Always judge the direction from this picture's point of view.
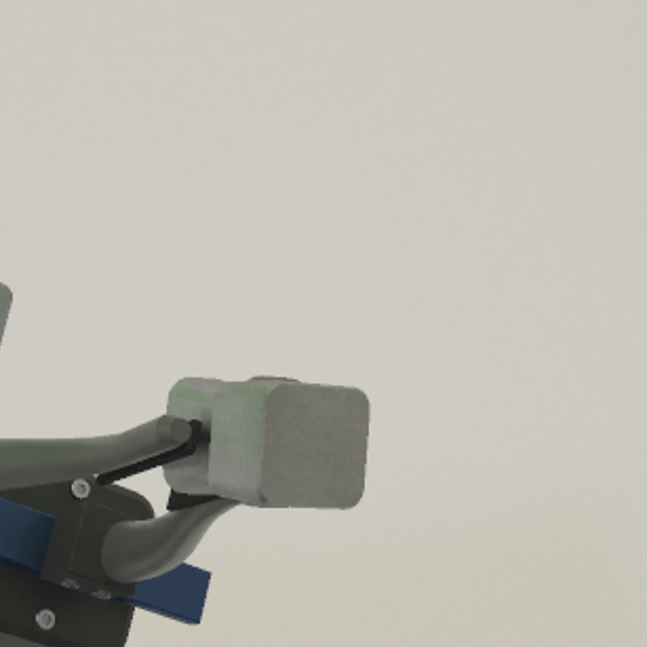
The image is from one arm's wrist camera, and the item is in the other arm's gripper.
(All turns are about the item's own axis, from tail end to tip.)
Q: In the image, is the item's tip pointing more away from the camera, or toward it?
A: toward
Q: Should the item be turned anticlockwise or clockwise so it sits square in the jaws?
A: clockwise
